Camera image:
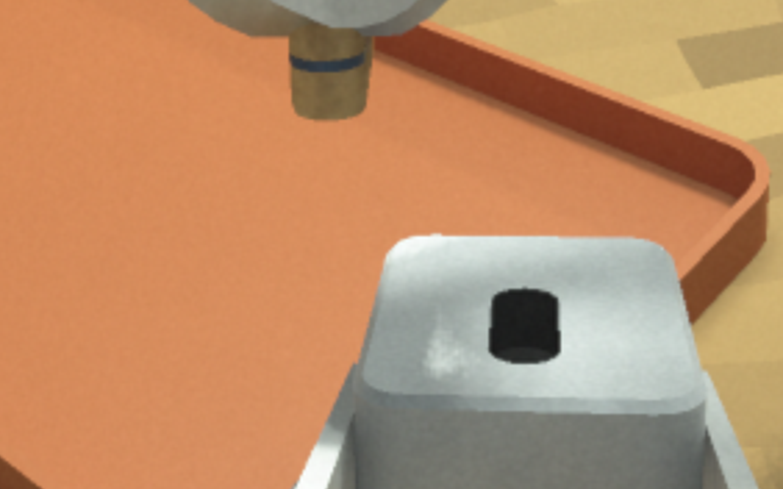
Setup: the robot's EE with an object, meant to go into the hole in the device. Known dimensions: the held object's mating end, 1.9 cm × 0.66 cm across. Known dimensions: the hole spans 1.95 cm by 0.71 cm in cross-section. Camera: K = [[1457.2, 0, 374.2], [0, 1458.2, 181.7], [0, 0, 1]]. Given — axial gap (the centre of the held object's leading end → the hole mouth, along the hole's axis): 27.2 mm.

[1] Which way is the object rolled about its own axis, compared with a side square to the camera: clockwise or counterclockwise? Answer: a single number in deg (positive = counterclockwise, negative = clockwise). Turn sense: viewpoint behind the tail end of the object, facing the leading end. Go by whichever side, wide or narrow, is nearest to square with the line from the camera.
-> -5
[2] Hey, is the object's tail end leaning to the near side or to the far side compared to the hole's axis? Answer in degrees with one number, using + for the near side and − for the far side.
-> +5
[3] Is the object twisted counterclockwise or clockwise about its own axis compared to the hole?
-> counterclockwise
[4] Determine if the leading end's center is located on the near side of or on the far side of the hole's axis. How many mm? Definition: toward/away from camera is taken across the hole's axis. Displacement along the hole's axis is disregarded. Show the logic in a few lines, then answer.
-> Leading end at [334, 86], hole at [524, 323]
Gap along the axis ≈ 27.2 mm
Pushed straight in, it lands at [343, 357]
Its miss has a component of 32.5 px to the near side
Scale that way ≈ 4.11 px/mm
Offset = 32.5 / 4.11 = 7.9 mm
=> near side, 7.9 mm
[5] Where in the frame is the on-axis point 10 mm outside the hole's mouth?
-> [525, 231]
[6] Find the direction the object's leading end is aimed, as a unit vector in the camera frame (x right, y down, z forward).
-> [0.03, 0.92, 0.39]
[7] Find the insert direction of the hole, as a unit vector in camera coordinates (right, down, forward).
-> [0.02, 0.95, 0.31]
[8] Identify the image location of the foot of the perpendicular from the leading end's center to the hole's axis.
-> [526, 63]
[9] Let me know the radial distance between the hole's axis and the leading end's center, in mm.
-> 19.7 mm
